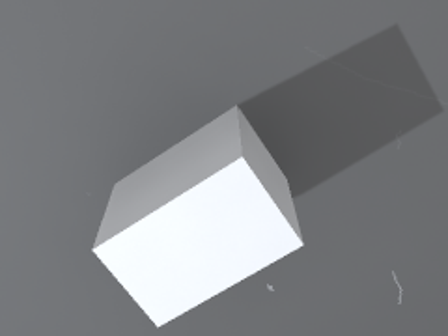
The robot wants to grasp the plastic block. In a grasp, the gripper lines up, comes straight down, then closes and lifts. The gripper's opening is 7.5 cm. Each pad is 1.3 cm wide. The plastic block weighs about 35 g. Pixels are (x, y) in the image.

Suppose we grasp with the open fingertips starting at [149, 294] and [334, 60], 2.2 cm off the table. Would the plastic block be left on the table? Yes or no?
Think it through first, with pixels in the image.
Way in: clear.
The fingers overlap it by 1.6 cm from their tips.
Width at the pads: 4.5 cm
Once gripped, the pads press on it about 10° from head-on.
Weight: about 35 g
Center of mass: [199, 211], 0.3 cm horizontally from the middle of where it's gripped
The pads can hold that.
Answer: No
